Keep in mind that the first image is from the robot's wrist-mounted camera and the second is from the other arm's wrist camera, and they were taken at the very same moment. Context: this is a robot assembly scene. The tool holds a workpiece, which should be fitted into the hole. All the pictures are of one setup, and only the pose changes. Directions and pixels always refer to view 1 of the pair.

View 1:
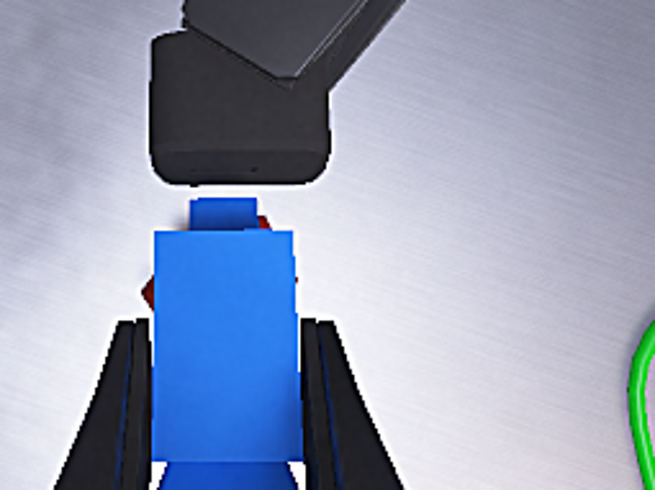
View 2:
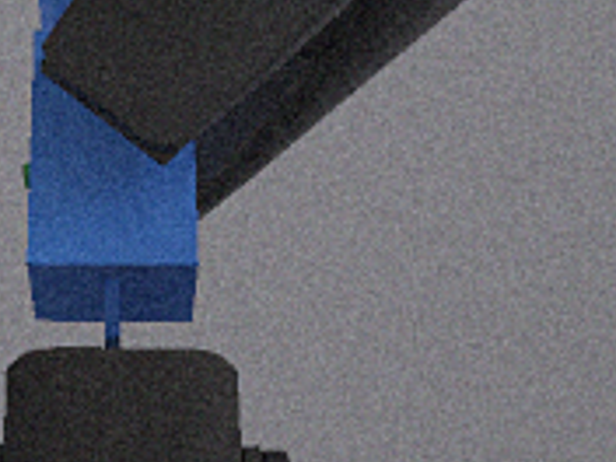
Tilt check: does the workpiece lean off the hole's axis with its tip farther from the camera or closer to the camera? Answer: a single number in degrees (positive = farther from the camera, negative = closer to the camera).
0

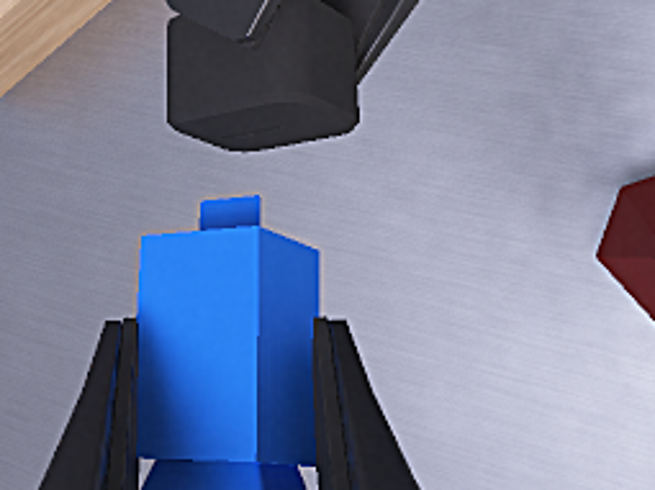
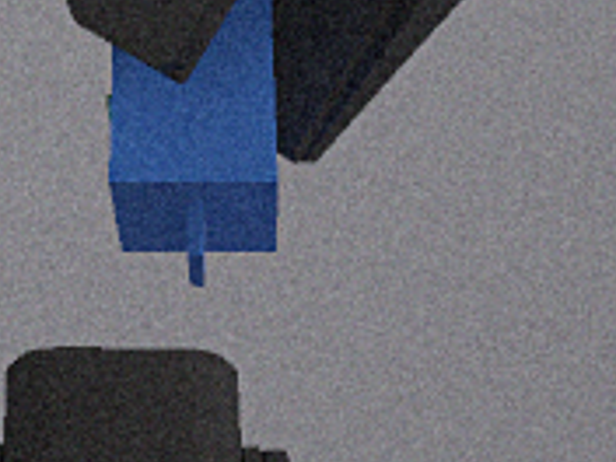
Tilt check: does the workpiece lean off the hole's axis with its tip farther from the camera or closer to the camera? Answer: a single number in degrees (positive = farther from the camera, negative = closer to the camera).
0

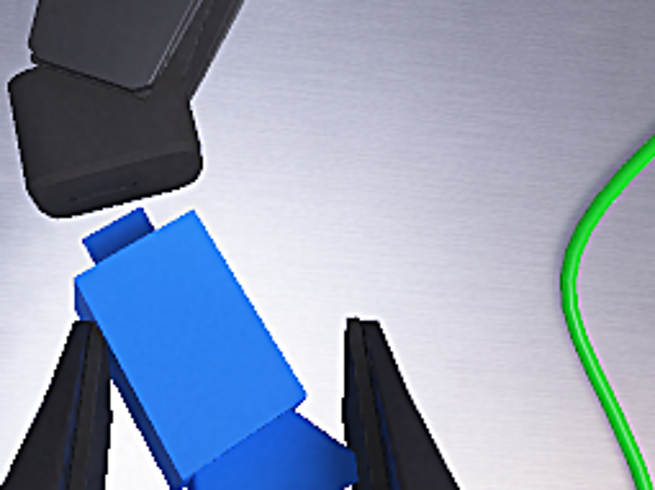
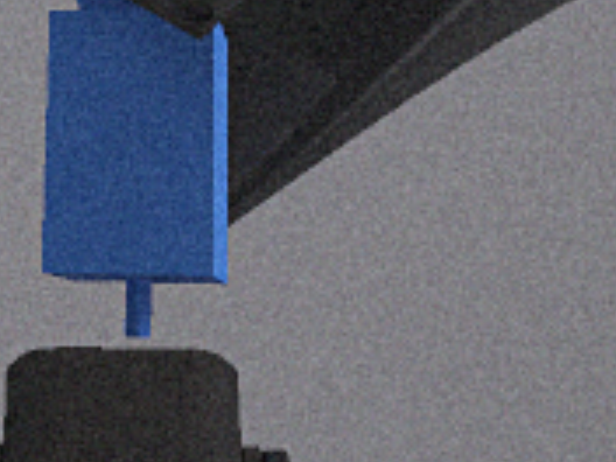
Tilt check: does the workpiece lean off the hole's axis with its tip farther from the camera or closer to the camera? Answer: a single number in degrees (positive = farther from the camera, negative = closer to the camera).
2

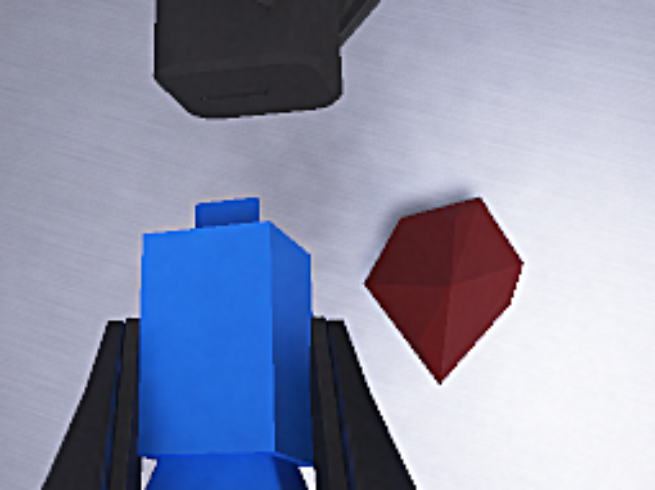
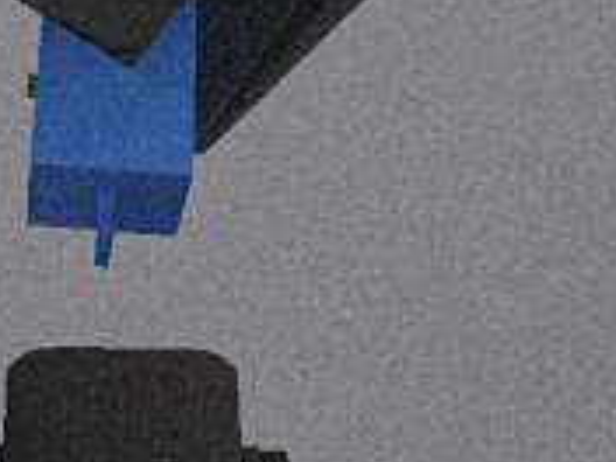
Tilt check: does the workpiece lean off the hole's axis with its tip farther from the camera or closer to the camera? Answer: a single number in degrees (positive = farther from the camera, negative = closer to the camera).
3
